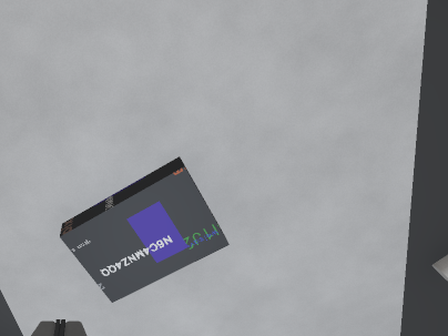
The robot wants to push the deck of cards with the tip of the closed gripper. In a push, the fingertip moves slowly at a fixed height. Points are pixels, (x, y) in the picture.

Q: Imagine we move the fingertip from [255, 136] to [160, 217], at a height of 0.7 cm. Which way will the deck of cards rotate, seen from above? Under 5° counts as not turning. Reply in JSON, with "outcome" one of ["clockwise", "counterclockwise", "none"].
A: {"outcome": "none"}
